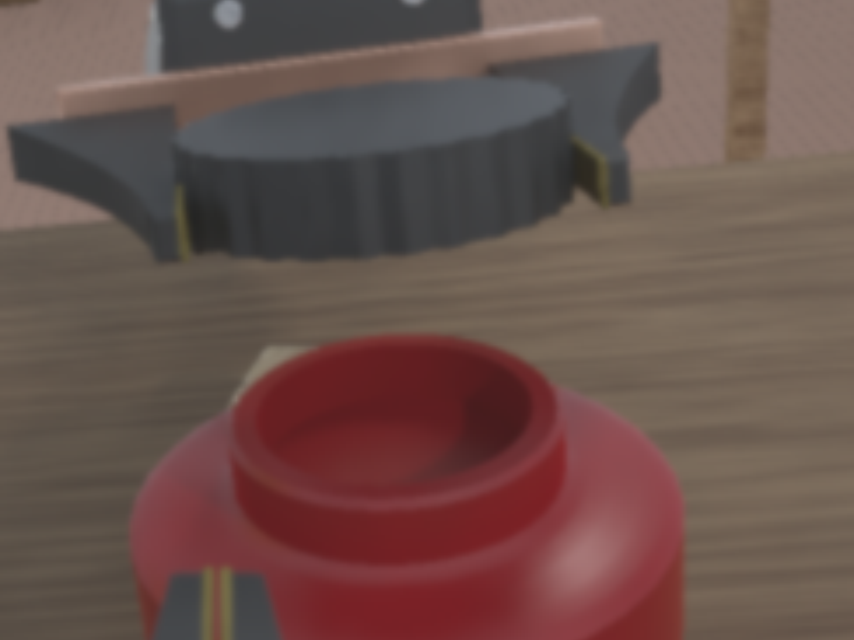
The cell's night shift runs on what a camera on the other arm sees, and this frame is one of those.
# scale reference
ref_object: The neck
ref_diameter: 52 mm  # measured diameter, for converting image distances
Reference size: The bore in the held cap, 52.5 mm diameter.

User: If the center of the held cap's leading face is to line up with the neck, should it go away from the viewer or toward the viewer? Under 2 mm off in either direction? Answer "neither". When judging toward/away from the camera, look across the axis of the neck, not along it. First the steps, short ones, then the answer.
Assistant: Bottom at (377, 207), neck at (392, 408)
Gap along the axis ≈ 33.8 mm
Pushed straight on, it lands at (393, 408)
Its miss has a component of 0.1 px away from the viewer
Scale that way ≈ 3.29 px/mm
Offset = 0.1 / 3.29 = 0.0 mm
=> neither
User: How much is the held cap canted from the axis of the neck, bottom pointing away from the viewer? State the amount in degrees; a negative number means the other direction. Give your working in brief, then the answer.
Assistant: If it were straight, the held cap would be seen about 67° from end-on
It's seen about 76° from end-on
Its tail end leans 76 - 67 = 9° away from the viewer, so its bottom points toward the viewer
=> -9
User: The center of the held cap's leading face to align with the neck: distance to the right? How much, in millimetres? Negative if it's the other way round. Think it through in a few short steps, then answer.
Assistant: Bottom at (377, 207), neck at (392, 408)
Gap along the axis ≈ 33.8 mm
Pushed straight on, it lands at (393, 408)
Its miss has a component of 1.1 px to the right
Scale that way ≈ 6.53 px/mm
Offset = 1.1 / 6.53 = 0.2 mm
=> -0.2
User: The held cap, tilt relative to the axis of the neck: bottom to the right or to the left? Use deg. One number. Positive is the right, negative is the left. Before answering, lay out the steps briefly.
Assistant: Bottom at (377, 207)
10 mm back along its center line: (370, 140)
If it were straight, that would be at (371, 142)
The difference has a component of 1.3 px to the left
At about 7.03 px/mm, that's 1.3 / 7.03 = 0.2 mm
Its tail end leans asin(0.2 / 10) = 1° that way, so its bottom points to the right
=> +1
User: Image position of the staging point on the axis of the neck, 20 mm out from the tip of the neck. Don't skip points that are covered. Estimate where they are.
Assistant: (382, 292)
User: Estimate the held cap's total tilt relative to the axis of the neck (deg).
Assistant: 9 degrees
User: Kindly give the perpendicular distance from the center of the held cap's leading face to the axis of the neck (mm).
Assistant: 0.2 mm
